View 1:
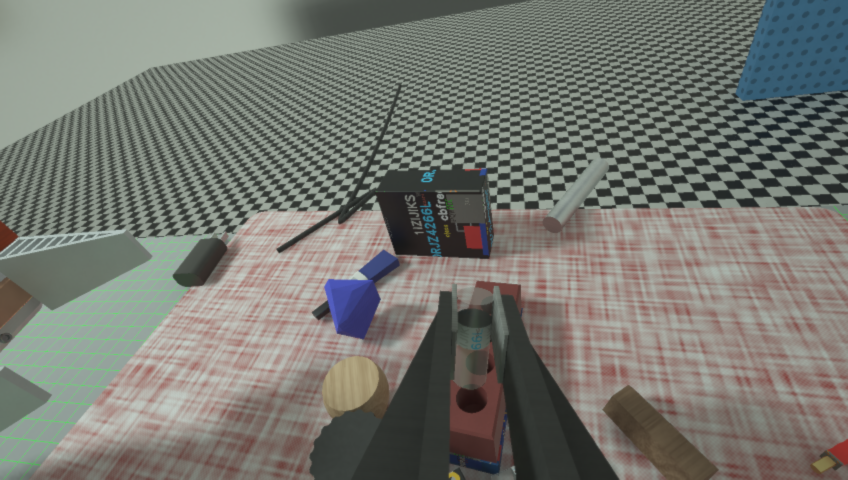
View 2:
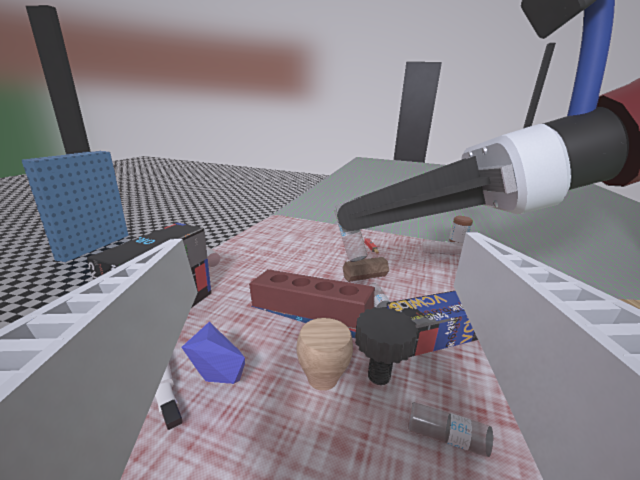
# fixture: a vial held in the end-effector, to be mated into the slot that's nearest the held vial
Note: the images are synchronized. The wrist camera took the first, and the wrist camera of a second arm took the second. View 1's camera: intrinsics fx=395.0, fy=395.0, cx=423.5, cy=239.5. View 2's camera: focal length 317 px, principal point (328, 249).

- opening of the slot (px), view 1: (471, 398)
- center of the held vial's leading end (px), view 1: (468, 378)
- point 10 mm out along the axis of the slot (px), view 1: (469, 386)
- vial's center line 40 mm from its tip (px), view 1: (475, 300)
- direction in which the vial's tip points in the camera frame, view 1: [-0.03, 0.94, 0.35]
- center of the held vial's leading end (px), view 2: (358, 258)
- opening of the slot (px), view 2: (348, 290)
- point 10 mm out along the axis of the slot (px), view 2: (348, 279)
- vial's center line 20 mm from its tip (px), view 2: (351, 234)
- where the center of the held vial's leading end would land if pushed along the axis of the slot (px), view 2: (358, 290)
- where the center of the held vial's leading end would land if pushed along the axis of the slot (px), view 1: (474, 412)
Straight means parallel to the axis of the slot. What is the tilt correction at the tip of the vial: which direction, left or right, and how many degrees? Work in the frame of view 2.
Left, 16°
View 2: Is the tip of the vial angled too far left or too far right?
Too far right
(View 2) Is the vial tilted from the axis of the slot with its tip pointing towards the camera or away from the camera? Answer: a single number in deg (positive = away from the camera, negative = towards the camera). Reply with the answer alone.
-11
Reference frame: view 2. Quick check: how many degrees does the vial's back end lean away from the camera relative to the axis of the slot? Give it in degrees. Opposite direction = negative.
+11
